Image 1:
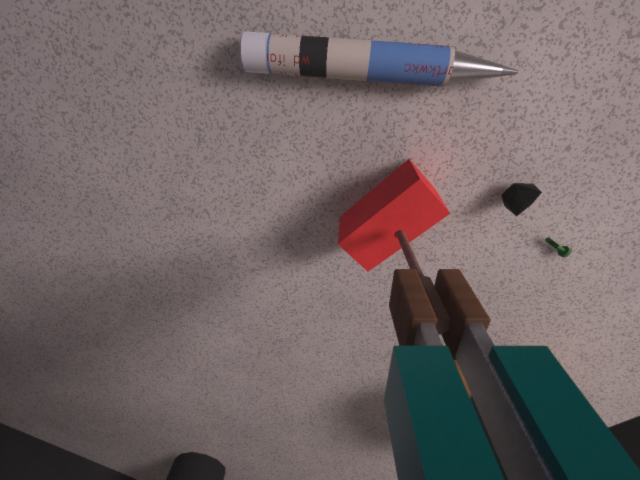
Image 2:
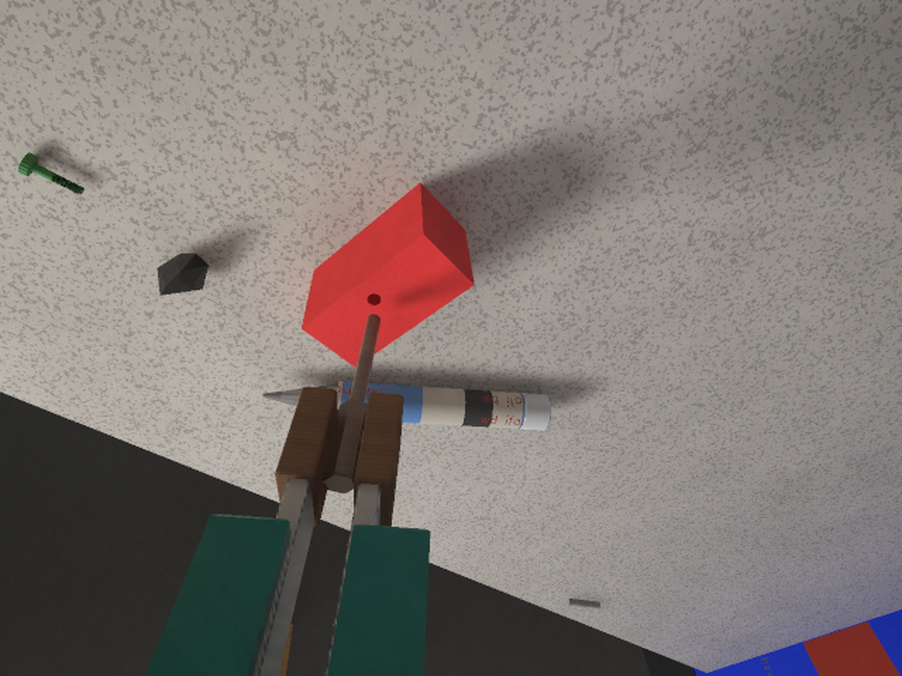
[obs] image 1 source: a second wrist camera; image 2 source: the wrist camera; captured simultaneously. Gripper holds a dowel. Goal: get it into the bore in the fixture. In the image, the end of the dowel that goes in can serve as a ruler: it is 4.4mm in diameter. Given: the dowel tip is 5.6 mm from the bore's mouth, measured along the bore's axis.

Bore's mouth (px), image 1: (398, 234)
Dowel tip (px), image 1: (400, 233)
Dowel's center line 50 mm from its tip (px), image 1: (428, 300)
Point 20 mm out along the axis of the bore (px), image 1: (403, 255)
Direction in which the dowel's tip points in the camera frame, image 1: [0.00, -0.53, 0.85]
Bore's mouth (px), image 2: (374, 299)
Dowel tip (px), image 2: (374, 319)
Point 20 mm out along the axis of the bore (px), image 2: (371, 339)
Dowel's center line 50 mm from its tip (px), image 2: (349, 439)
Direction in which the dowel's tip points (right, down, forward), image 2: [0.02, -0.63, 0.77]
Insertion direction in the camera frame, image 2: [-0.07, -0.66, 0.75]
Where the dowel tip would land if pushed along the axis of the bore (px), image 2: (374, 308)
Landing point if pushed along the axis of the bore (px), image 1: (399, 228)
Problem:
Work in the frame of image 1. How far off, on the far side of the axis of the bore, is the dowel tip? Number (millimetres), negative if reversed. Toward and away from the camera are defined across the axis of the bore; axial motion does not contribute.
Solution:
-3.7
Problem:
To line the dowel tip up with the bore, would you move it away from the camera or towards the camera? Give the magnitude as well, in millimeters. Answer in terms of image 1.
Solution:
Away, 3.7 mm
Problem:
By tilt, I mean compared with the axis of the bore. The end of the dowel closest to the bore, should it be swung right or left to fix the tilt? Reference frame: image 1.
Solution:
It should be swung right.
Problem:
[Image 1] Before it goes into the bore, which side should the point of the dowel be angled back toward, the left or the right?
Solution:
It should be angled back toward the right.
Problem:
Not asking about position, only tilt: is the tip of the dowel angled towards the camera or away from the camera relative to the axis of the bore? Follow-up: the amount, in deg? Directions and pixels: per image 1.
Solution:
Towards, 3.0 degrees
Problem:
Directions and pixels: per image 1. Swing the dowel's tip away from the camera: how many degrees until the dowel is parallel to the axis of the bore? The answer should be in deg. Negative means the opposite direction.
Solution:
3.0
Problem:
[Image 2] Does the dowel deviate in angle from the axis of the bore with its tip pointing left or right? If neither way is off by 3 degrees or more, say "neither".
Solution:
Right
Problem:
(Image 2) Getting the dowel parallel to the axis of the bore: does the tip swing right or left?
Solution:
Left
